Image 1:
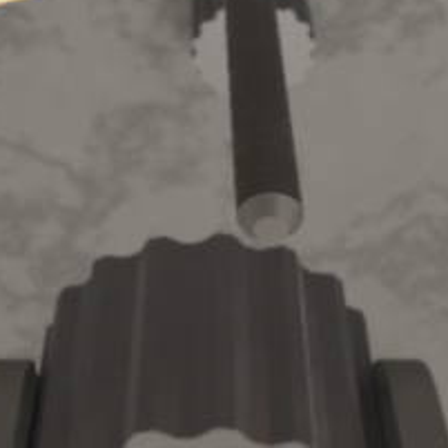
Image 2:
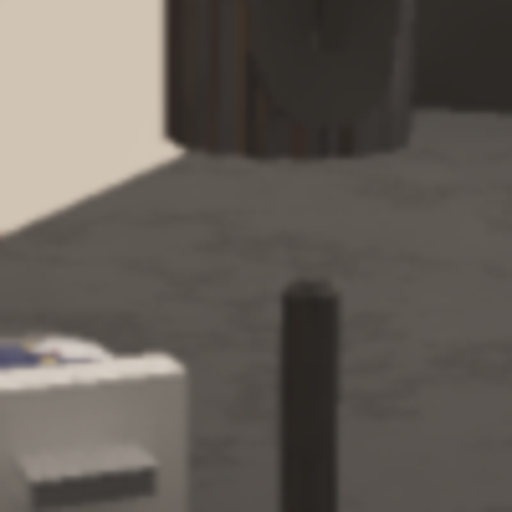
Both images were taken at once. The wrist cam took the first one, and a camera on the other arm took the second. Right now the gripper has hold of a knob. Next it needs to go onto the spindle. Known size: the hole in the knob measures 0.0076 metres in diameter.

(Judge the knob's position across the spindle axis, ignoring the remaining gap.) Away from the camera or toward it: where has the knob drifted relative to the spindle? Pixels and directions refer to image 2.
Toward it

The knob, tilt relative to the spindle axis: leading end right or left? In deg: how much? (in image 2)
left, 0.5°

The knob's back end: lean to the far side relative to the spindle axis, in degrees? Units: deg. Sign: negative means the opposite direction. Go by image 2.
-1.4
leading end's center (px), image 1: (206, 344)
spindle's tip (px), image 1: (271, 229)
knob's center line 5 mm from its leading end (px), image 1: (206, 397)
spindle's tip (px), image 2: (311, 277)
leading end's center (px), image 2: (286, 138)
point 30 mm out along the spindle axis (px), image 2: (315, 26)
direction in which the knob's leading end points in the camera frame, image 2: [-0.04, 0.97, 0.23]
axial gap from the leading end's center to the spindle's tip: 18.0 mm
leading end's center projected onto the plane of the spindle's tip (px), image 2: (284, 293)
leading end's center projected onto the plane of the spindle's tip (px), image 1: (203, 192)

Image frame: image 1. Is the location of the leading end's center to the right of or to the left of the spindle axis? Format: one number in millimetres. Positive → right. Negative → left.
-6.9

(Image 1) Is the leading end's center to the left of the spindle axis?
yes

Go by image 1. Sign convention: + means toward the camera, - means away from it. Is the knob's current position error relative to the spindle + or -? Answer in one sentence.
The error is +.

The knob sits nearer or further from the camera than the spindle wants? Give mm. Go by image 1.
Nearer, 6.0 mm.
